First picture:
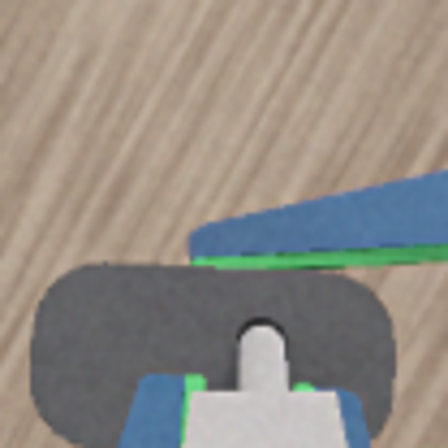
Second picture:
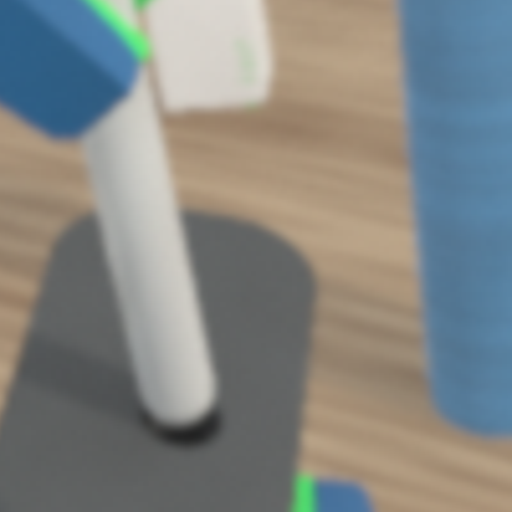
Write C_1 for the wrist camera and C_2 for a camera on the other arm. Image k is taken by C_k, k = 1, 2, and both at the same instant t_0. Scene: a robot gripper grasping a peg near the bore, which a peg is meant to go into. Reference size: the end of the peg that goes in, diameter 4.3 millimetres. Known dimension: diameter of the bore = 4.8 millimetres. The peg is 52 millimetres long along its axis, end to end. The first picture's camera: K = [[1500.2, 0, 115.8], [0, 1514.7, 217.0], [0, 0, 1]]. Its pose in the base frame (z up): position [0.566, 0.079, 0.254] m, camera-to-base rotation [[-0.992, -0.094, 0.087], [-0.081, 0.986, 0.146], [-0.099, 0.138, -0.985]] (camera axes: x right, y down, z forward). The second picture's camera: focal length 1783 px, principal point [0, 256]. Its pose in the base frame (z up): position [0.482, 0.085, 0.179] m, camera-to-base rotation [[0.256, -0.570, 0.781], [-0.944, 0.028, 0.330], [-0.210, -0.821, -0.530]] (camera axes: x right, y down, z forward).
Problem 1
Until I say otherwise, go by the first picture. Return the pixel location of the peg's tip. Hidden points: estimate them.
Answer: [261, 343]
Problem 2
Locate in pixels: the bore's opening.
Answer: [261, 344]
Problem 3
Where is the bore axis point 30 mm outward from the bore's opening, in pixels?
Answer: [269, 326]
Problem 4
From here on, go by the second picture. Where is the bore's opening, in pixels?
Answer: [181, 417]
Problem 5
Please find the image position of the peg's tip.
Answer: [183, 415]
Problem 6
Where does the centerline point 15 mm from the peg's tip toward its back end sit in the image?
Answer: [137, 210]
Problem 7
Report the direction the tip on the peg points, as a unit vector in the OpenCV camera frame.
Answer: [0.23, 0.81, 0.53]
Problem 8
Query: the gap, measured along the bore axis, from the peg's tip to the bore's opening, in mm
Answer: 0.2 mm
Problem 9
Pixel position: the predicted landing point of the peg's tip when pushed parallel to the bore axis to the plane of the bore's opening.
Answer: [183, 417]
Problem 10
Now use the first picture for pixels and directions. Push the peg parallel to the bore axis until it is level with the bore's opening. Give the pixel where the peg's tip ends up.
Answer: [261, 343]
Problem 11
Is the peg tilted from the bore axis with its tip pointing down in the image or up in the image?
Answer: up
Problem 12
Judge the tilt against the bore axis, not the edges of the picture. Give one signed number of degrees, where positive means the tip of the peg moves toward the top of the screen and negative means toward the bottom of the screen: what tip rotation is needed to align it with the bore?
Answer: -16
